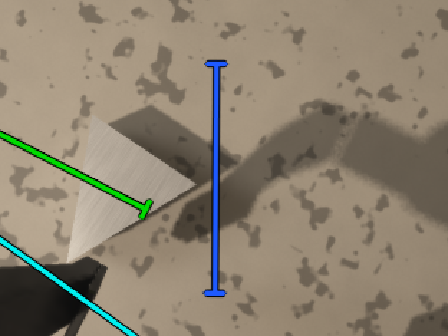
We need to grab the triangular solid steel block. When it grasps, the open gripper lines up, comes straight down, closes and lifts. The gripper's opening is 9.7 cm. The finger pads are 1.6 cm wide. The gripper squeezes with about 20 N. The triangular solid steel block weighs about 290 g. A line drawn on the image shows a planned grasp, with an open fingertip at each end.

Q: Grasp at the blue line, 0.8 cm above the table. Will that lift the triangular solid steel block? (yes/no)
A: no
